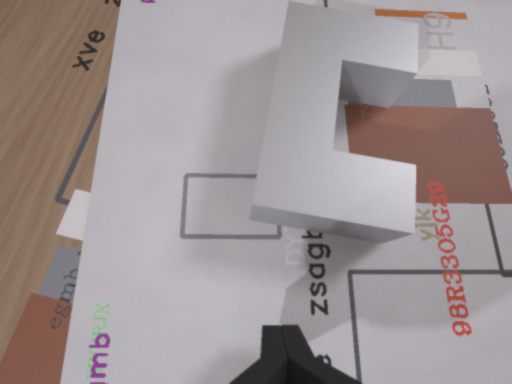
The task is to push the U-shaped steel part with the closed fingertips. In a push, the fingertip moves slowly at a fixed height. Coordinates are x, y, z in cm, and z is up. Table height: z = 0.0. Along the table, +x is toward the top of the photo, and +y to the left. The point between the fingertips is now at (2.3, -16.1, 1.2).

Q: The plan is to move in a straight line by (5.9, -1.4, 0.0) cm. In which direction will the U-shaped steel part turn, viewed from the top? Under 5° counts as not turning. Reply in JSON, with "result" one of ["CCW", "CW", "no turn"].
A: {"result": "no turn"}
